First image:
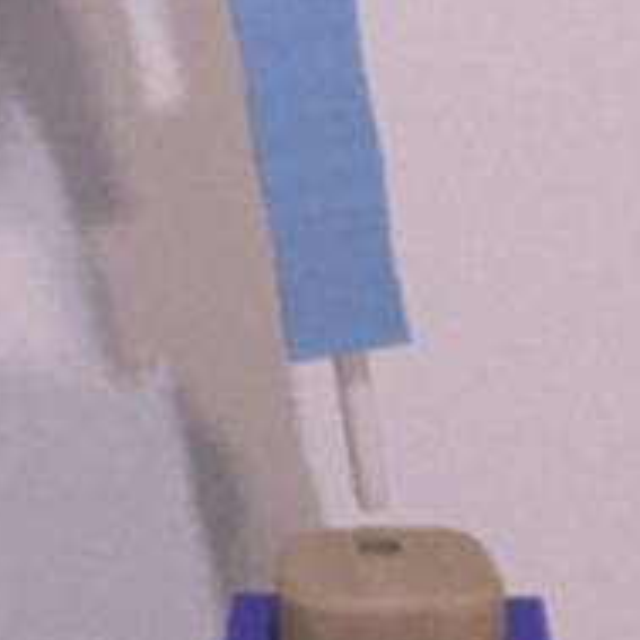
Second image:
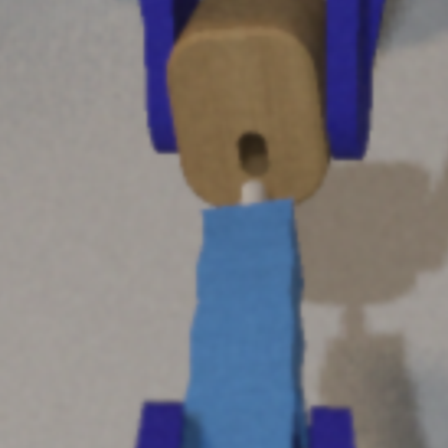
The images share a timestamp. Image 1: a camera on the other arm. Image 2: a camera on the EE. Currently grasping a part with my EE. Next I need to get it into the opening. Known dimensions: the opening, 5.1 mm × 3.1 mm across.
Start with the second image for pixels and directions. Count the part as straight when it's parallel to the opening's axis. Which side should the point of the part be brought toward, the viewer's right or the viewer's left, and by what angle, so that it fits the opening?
The viewer's right, 7°

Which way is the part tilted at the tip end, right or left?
Left

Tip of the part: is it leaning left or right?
Left.

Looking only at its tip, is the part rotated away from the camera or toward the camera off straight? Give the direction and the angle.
Away from the camera, 6°

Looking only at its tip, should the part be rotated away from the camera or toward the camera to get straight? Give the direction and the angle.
Toward the camera, 6°

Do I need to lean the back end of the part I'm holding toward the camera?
No.

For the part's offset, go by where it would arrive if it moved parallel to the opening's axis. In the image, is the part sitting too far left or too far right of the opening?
Right

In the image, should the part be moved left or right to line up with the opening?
Left

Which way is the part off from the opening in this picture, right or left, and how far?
Right, 1.7 mm

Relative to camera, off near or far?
Far

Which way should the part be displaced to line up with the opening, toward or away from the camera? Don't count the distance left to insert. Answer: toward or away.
toward
